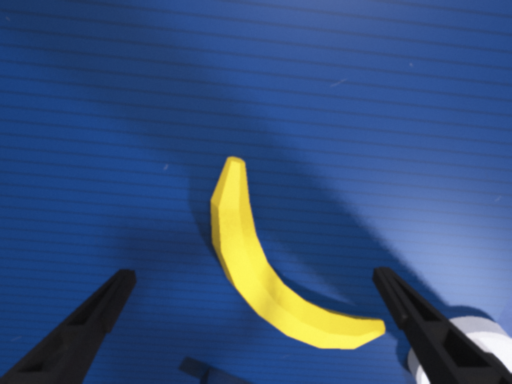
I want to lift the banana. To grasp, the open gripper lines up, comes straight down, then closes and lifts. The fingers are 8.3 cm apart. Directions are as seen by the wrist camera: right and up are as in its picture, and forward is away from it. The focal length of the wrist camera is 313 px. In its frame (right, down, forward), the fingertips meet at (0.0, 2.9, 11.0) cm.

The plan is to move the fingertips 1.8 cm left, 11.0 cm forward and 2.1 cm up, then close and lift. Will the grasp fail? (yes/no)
no

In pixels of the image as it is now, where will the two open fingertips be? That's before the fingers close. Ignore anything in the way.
(170, 204) and (288, 203)

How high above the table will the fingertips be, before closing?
0.9 cm

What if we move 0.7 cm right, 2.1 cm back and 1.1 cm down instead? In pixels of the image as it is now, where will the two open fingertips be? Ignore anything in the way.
(132, 335) and (424, 332)

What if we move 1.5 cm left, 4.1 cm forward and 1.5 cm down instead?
(137, 283) and (309, 281)

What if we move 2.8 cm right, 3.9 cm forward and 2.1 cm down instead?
(227, 298) and (401, 296)

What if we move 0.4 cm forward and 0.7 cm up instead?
(140, 252) and (368, 250)
